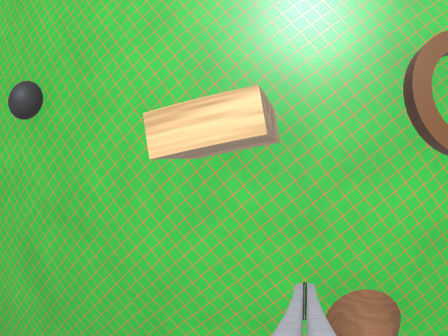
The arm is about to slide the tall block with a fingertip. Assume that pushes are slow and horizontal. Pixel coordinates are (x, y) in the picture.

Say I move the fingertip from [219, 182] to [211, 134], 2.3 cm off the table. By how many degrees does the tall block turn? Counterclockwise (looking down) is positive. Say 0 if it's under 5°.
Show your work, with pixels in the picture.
In the picture, it goes mostly up.
The center of mass is at [221, 129]. Projected to the push's height, it's at [228, 131].
The push's line passes left of the center of mass.
Pushing up, left of the center of mass, turns it clockwise.
Answer: -20
